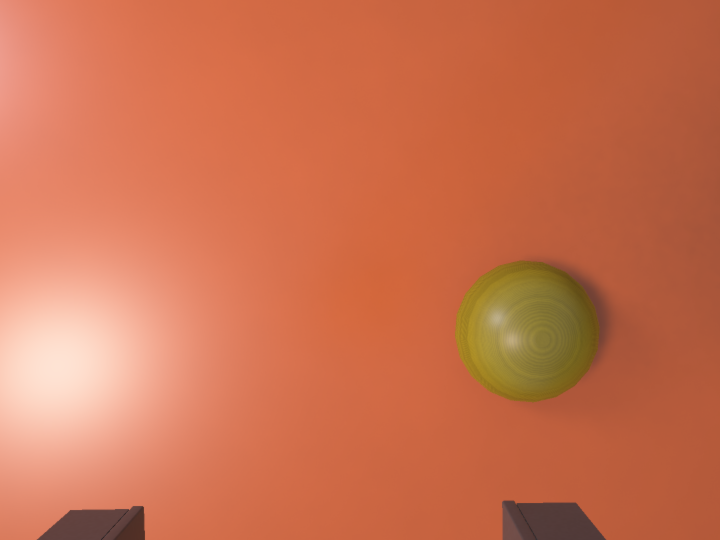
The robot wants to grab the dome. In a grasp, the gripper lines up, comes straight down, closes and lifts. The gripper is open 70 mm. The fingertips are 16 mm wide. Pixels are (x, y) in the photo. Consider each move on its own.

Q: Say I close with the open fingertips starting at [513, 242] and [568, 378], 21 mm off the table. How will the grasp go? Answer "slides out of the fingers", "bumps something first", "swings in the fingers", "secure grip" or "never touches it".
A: bumps something first

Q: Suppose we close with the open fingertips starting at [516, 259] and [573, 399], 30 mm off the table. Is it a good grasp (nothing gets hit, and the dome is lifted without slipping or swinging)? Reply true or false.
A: false
